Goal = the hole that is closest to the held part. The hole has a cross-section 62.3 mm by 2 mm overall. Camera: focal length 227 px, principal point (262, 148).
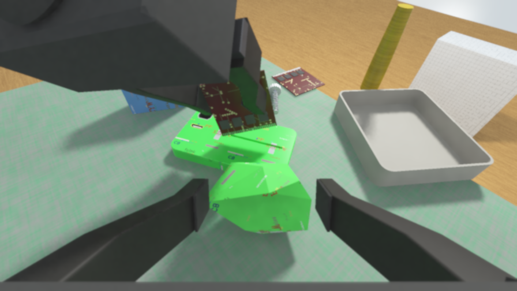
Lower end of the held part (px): (249, 130)
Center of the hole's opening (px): (255, 141)
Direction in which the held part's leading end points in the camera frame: [0.22, 0.70, 0.68]
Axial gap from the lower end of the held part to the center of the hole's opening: 14.5 mm
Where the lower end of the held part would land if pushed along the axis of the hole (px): (249, 139)
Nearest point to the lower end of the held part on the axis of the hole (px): (255, 132)
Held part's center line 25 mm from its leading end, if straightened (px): (249, 113)
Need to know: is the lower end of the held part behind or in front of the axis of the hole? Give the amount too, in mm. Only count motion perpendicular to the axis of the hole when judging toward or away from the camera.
2.0 mm behind
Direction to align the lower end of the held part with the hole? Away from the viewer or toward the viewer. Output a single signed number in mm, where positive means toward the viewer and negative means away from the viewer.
2.0
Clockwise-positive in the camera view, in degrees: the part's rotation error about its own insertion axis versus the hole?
-20°
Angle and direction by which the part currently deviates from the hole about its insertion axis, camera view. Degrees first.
20° counterclockwise
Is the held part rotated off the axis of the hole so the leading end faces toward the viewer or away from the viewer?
Toward
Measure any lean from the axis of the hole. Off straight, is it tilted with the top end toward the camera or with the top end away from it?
Top away
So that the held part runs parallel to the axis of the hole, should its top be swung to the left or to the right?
Right
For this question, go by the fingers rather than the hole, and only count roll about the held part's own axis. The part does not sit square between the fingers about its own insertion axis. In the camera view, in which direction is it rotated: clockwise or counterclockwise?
Counterclockwise
